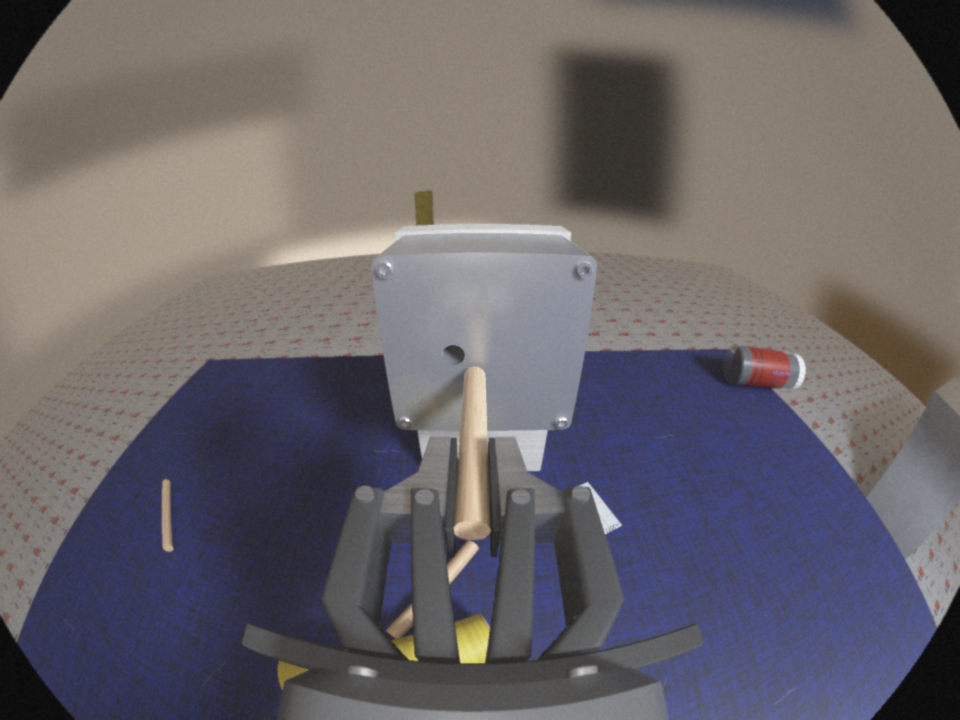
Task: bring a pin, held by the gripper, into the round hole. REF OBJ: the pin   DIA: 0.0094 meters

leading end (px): (474, 375)
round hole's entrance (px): (453, 355)
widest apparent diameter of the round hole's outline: 23 px
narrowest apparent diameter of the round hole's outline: 20 px
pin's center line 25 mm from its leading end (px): (474, 408)
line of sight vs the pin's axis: 30°
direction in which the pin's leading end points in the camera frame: [0.01, -0.45, 0.89]
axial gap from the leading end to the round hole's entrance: 2.5 mm
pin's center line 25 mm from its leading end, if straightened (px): (473, 411)
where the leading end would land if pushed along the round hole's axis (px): (474, 372)
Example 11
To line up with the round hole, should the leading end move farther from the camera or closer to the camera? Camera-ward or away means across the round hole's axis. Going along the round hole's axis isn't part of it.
closer
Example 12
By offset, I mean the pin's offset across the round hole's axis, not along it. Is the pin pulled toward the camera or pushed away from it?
pushed
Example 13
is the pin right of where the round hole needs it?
yes
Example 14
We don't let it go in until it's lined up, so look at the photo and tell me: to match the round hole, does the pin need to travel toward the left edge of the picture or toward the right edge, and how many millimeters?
Toward the left edge, 10.1 mm
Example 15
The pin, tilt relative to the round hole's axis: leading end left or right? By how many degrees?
0°
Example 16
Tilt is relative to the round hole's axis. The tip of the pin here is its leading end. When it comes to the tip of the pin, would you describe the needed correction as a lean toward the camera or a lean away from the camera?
Toward
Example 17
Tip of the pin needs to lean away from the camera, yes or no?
No
